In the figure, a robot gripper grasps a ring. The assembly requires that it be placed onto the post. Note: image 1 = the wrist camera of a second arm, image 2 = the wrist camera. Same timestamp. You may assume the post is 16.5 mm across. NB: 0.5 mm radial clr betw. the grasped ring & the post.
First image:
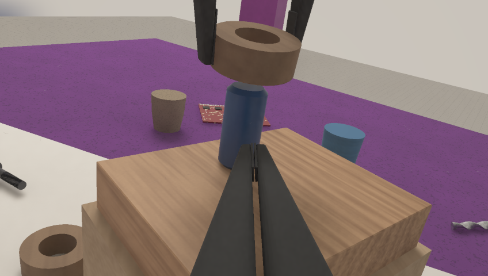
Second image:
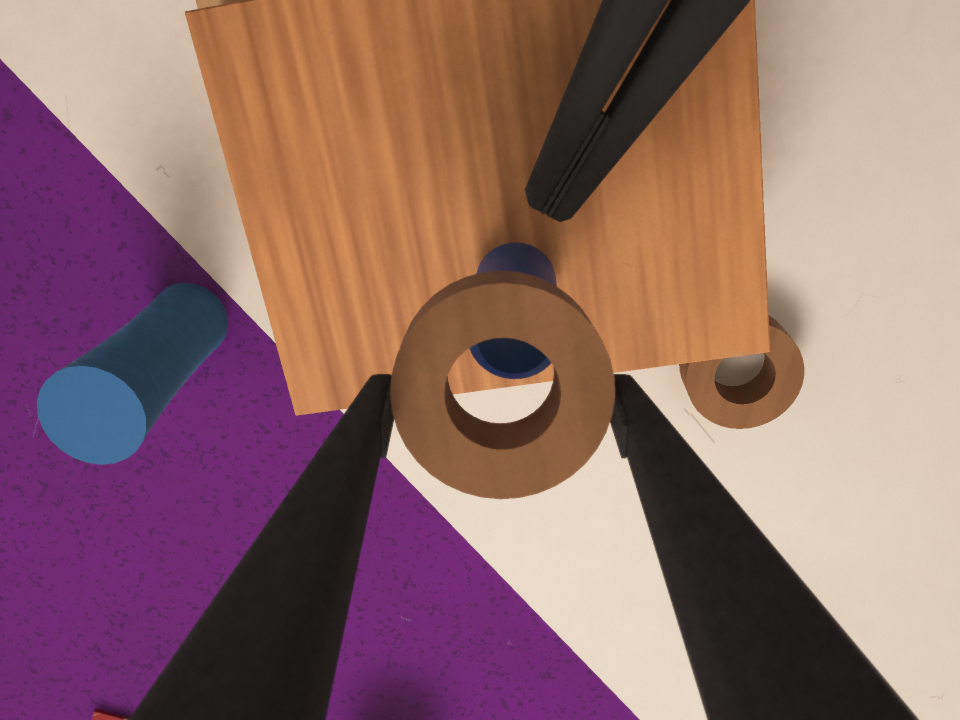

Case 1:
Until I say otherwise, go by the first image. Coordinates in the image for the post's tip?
[248, 86]
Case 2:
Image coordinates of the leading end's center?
[251, 67]
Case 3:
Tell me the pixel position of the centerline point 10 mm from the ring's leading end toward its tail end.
[256, 42]
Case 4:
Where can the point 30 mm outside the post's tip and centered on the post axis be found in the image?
[259, 6]
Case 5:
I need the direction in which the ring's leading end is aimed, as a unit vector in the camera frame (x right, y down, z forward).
[-0.17, 0.84, 0.52]
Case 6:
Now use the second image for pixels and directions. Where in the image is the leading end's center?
[500, 372]
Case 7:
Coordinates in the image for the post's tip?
[514, 339]
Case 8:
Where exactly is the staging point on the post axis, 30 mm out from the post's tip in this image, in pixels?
[513, 418]
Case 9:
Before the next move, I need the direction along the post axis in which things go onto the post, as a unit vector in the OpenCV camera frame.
[0.04, -0.39, 0.92]
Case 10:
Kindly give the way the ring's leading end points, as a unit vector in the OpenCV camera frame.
[0.00, -0.24, 0.97]
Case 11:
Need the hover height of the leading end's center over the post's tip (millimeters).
6.7 mm
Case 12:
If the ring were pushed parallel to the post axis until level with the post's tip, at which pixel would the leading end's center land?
[501, 356]
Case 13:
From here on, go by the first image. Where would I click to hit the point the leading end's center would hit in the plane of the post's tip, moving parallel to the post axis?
[249, 83]
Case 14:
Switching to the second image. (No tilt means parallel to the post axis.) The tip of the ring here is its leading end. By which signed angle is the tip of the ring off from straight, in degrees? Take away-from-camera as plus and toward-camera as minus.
+9°
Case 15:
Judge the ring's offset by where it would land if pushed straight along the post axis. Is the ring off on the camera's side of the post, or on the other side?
the other side
